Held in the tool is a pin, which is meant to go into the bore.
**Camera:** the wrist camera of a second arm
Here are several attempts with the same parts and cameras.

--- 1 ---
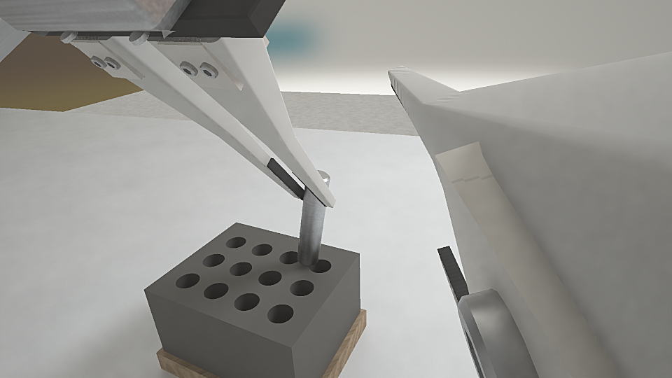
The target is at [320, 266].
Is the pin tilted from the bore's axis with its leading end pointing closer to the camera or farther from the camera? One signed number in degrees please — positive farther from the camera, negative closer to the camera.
+4
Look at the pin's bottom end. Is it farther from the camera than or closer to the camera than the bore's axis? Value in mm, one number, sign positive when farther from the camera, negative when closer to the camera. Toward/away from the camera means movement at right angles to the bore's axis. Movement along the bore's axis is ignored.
+4.8
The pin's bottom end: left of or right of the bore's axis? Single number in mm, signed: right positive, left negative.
-7.0
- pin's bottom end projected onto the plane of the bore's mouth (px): [307, 262]

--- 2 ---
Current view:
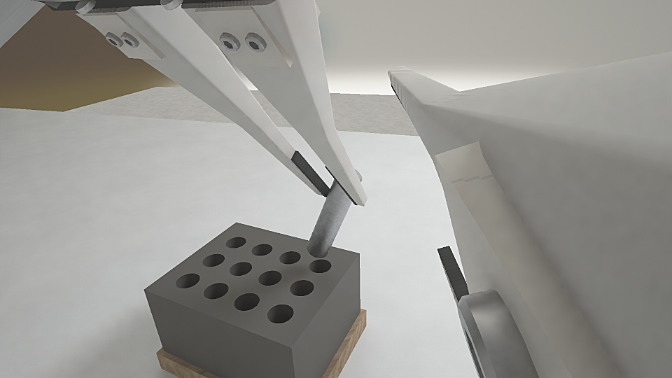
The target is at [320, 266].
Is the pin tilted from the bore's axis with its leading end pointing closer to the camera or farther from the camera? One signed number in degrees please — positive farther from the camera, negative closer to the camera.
+15
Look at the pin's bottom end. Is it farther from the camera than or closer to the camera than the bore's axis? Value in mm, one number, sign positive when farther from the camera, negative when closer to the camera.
-1.0
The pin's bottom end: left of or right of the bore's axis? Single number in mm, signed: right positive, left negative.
-1.2
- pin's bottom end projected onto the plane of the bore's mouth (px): [318, 267]

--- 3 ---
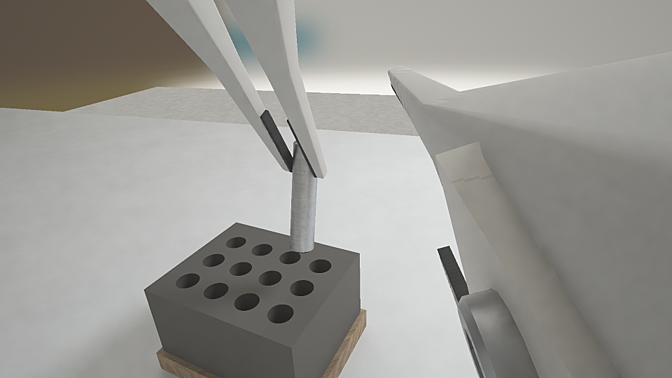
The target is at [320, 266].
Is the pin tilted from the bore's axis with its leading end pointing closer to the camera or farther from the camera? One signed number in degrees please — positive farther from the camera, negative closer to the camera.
-9
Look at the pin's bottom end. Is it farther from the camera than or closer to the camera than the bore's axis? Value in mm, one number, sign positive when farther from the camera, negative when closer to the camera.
-12.4
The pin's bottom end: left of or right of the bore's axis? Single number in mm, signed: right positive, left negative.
-9.4
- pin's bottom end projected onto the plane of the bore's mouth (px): [304, 281]

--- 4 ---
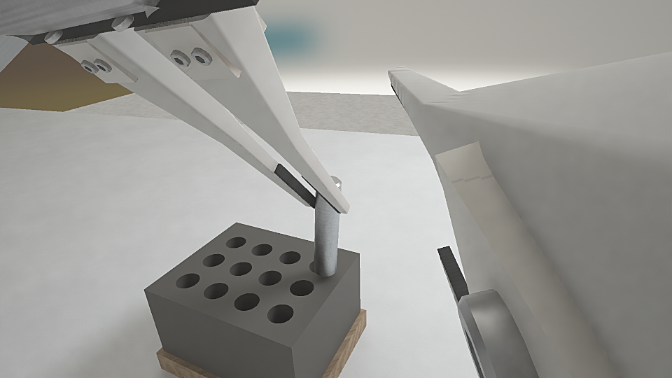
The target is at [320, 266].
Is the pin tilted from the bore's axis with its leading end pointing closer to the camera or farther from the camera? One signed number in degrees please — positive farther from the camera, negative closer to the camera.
+4
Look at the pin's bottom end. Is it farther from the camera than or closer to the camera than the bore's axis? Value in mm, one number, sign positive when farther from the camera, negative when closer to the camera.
-8.1
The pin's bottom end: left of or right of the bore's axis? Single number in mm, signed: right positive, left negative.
+2.6
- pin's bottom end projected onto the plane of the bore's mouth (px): [325, 274]

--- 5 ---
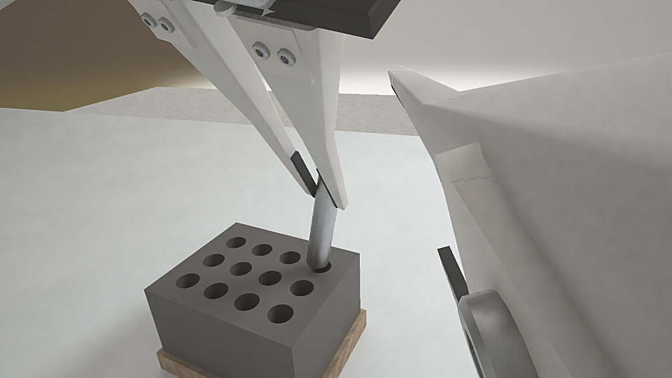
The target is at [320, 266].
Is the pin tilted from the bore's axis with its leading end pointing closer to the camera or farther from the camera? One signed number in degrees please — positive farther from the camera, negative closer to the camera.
+2
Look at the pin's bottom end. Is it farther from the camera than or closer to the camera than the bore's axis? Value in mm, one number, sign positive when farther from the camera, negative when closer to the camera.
-2.2
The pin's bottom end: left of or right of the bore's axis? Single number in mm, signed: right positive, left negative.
-1.8
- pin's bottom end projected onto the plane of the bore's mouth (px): [317, 268]

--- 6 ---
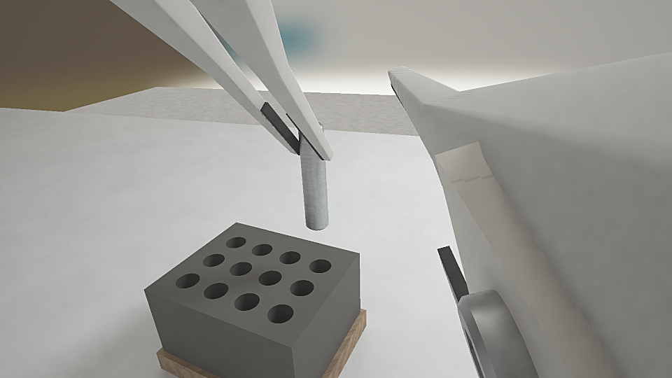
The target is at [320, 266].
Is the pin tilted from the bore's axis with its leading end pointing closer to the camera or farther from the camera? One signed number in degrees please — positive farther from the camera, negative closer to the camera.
0
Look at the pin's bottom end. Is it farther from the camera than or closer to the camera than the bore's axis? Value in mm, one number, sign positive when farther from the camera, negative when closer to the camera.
0.0
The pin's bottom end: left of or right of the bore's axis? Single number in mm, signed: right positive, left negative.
0.0
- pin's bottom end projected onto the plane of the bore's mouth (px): [320, 266]

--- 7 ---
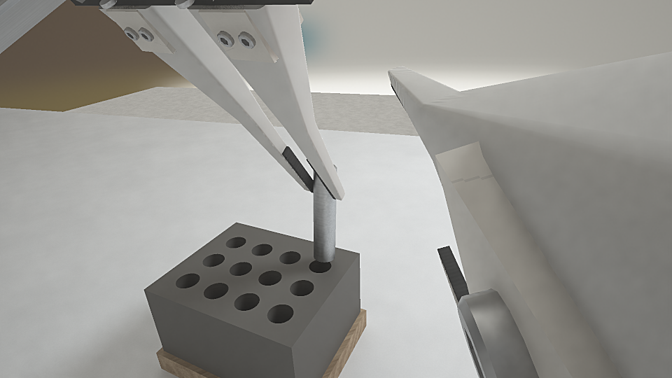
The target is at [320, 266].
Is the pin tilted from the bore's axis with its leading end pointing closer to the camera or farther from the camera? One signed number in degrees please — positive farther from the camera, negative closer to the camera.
-2
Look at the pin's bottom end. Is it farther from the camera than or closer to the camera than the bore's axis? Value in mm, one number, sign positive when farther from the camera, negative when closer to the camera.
+2.8
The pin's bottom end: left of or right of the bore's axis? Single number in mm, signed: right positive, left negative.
+2.8
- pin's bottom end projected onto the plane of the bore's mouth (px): [324, 262]
